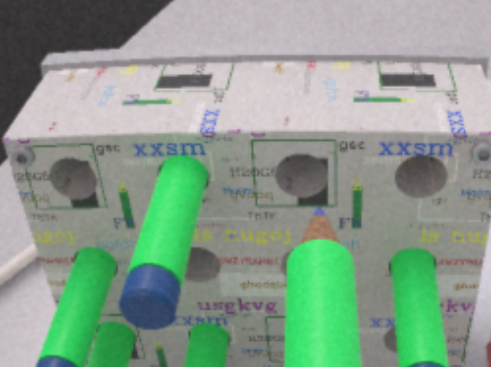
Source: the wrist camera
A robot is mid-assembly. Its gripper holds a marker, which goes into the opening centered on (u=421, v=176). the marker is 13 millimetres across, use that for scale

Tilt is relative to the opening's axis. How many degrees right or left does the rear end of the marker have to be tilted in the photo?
2° left.
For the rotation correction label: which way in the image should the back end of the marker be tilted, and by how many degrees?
Left, 2°
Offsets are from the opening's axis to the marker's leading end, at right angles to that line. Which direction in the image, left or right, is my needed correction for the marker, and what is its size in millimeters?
Right, 24.8 mm
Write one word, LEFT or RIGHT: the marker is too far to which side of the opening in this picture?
LEFT
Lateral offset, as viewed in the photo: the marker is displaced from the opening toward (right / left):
Left
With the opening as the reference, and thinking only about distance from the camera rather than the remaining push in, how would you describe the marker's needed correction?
Further from the camera
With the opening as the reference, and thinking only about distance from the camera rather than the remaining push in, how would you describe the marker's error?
Closer to the camera than the target
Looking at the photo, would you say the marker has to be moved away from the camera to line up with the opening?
Yes
